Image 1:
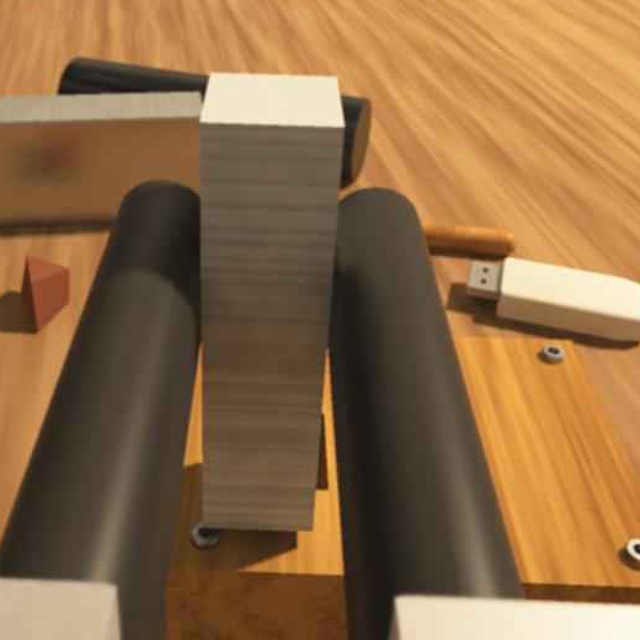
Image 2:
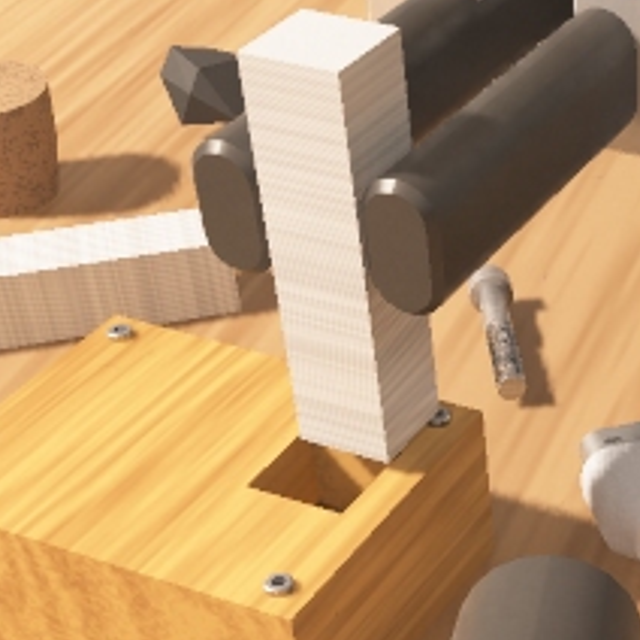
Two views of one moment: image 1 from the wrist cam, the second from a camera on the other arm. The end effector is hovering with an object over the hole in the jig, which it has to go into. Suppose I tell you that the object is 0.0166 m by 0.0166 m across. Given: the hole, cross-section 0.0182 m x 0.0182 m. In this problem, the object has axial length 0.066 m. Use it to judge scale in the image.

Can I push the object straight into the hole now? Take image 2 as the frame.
Not yet. Shift the object 8.5 mm to the left and 7.7 mm toward the viewer. Then guide it straight in.
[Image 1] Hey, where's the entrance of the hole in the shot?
[273, 447]
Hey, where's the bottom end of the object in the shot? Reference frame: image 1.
[259, 487]
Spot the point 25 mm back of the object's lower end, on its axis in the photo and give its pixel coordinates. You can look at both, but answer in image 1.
[263, 362]
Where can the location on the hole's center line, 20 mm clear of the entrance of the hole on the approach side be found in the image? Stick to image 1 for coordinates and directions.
[277, 355]
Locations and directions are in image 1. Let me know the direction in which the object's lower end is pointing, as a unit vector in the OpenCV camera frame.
[-0.03, 0.88, 0.47]
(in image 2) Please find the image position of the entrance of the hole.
[324, 469]
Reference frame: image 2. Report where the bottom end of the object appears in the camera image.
[370, 423]
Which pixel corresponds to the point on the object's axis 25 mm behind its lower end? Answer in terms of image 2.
[353, 292]
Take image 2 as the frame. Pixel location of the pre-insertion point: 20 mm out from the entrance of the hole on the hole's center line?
[307, 365]
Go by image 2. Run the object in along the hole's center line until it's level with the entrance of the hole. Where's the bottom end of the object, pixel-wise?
[372, 435]
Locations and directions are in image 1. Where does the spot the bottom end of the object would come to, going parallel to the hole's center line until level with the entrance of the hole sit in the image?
[258, 498]
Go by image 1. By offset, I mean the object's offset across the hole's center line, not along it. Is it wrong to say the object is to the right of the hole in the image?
Yes
